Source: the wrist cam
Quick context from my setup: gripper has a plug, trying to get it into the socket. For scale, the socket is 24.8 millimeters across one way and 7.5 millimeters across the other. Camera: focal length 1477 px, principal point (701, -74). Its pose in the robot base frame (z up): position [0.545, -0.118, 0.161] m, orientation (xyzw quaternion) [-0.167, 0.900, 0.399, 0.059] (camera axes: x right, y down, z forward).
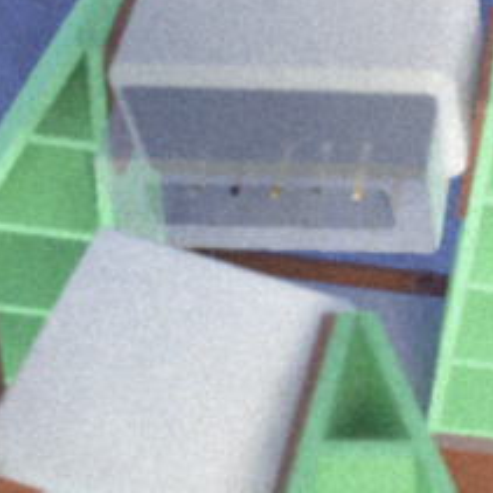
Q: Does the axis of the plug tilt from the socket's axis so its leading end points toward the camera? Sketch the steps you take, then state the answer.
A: If it were straight, the plug would be seen about 60° from end-on
It's seen about 71° from end-on
Its tail end leans 71 - 60 = 11° away from the camera, so its leading end points toward the camera
So: Yes

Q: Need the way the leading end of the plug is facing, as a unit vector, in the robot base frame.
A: [0.01, -0.09, -1.00]

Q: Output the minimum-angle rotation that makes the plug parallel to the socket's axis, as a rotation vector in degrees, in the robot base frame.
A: [10, -12, 1]

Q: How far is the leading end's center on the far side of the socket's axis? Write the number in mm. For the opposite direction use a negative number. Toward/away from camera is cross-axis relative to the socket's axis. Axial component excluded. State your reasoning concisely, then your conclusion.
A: Leading end at (231, 277), socket at (271, 207)
Gap along the axis ≈ 15.2 mm
Pushed straight in, it lands at (267, 140)
Its miss has a component of 64.7 px toward the camera
Scale that way ≈ 5.71 px/mm
Offset = 64.7 / 5.71 = 11.3 mm
So: -11.3

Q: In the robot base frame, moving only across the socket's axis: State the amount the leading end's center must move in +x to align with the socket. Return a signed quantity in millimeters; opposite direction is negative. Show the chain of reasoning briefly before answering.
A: Move right ≈ 2.0 mm, along [-0.97, 0.09, -0.21]
Move away from the camera ≈ 11.3 mm, along [0.07, 0.99, 0.10]
x: 2.0 × -0.97 + 11.3 × 0.07 = -1.1 mm
So: -1.1

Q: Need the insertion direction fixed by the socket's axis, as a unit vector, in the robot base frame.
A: [0.22, 0.08, -0.97]

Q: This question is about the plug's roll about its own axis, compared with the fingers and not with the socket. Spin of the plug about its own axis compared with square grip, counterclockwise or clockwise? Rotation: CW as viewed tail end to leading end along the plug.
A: Clockwise

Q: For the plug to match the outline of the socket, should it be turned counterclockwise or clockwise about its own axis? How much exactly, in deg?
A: 7 deg counterclockwise

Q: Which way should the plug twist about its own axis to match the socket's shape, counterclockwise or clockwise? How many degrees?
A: 7 deg counterclockwise

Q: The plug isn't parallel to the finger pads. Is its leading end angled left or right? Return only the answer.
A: Right

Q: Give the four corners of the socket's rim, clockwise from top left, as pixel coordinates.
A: (141, 182), (388, 189), (396, 230), (158, 224)

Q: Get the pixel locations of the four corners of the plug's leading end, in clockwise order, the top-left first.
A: (98, 222), (355, 302), (359, 330), (112, 253)

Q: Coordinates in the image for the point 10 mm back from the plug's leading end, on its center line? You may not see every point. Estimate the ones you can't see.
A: (179, 382)

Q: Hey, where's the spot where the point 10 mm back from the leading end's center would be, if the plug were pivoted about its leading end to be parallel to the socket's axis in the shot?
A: (203, 380)
